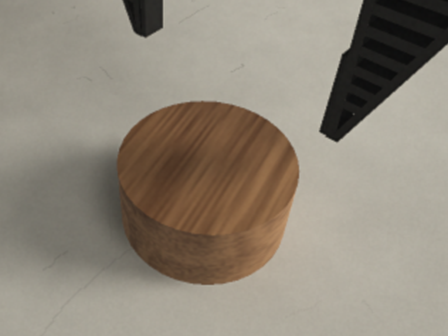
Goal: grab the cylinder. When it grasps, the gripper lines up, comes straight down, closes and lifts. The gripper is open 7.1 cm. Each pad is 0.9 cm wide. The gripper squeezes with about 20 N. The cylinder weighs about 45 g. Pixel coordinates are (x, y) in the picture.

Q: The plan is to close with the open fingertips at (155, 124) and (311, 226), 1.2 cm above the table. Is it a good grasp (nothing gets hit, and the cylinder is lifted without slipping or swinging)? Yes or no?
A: Yes
